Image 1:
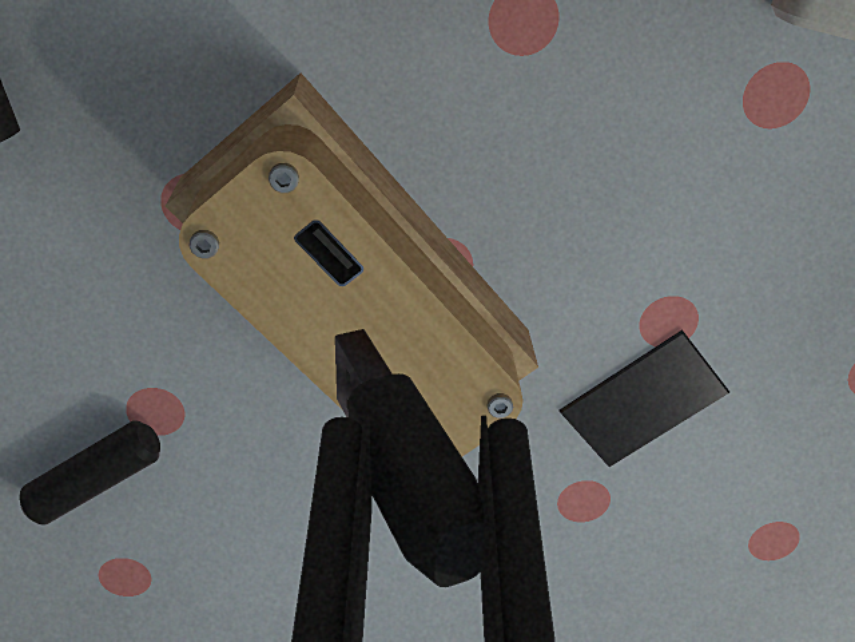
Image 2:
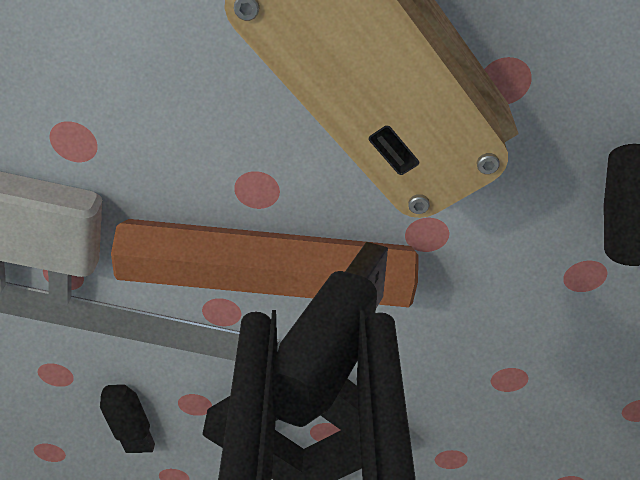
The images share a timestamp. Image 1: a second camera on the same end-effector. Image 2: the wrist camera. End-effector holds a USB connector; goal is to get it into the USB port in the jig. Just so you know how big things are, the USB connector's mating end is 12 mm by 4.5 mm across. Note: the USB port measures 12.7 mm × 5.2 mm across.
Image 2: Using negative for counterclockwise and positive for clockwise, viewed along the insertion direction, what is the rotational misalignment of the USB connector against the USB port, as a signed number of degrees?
+39°
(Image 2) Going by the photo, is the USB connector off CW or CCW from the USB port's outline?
It's off 39° CW.
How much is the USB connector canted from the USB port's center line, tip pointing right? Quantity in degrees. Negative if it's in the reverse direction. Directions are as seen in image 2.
+20
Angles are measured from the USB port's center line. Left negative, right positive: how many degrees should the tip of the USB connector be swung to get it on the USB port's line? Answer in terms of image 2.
-20°
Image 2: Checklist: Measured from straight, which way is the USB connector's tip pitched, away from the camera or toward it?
The tip is pitched 9° away from the camera.
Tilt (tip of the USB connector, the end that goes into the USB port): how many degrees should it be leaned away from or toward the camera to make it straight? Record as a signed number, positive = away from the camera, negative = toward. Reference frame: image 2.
-9°
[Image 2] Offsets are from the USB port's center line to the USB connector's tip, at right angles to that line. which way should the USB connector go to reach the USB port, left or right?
right
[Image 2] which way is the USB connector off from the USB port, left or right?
left
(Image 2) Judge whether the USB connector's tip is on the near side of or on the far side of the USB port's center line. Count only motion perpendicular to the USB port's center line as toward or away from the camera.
far side
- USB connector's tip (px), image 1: (349, 364)
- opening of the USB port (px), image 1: (329, 253)
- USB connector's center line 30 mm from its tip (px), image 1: (433, 507)
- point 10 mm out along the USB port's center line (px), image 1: (326, 278)
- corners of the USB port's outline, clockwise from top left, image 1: (295, 237), (316, 220), (362, 269), (341, 285)
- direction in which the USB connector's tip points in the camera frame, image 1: [-0.40, -0.54, 0.74]
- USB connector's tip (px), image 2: (374, 269)
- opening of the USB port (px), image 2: (394, 150)
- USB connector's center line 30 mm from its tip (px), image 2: (311, 367)
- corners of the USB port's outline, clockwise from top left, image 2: (369, 138), (387, 126), (418, 163), (400, 174)
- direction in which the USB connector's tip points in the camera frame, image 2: [0.40, -0.49, 0.78]
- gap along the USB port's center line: 41.2 mm
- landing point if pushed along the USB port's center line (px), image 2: (371, 155)
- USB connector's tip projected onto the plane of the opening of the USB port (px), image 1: (357, 246)
